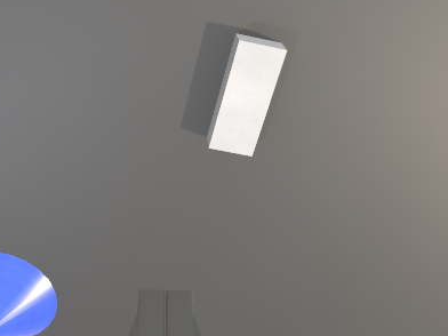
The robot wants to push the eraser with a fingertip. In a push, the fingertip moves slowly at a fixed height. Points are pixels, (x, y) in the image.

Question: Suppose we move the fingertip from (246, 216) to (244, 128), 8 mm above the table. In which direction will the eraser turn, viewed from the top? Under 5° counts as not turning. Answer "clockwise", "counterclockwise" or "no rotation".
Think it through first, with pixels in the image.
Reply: In the image, it goes mostly up.
The center of mass is at (244, 96).
The push's line passes through the center of mass.
Pushing up, through the center of mass, slides it with almost no turn.
Answer: no rotation
